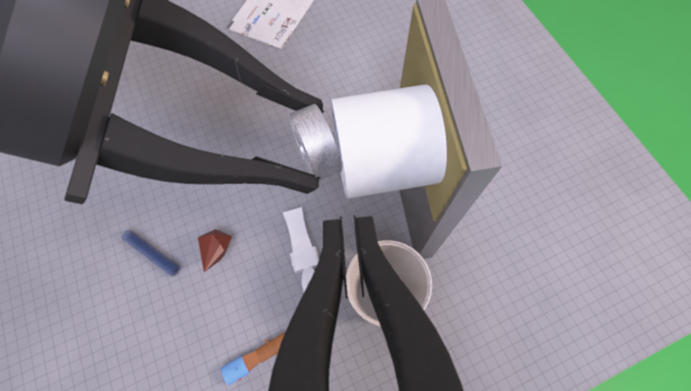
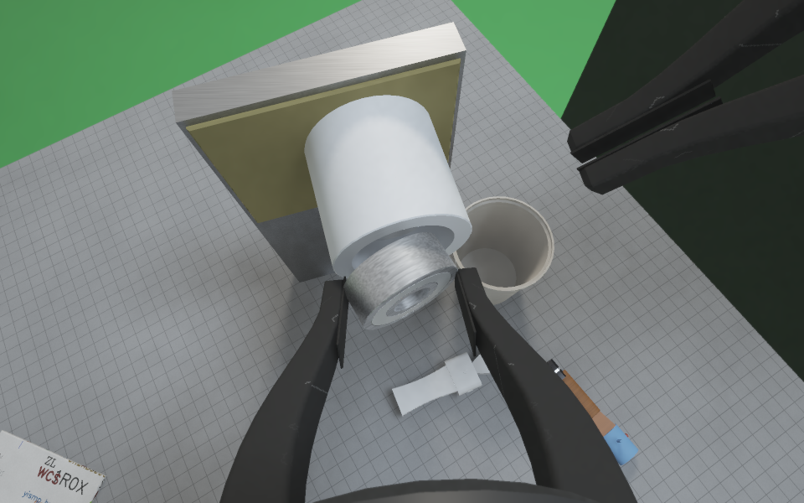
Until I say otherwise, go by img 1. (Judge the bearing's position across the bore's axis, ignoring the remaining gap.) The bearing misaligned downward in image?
No

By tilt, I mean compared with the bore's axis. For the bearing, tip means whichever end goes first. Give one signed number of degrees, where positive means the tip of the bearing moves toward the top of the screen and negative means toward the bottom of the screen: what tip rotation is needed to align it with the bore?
-13

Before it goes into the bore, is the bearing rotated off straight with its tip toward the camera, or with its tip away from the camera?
It's rotated with its tip away from the camera.

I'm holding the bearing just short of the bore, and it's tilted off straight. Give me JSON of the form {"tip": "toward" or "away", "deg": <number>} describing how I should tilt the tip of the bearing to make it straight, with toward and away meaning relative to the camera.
{"tip": "toward", "deg": 7}

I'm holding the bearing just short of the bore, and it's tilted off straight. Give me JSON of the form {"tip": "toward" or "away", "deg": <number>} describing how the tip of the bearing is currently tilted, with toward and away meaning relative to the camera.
{"tip": "away", "deg": 7}
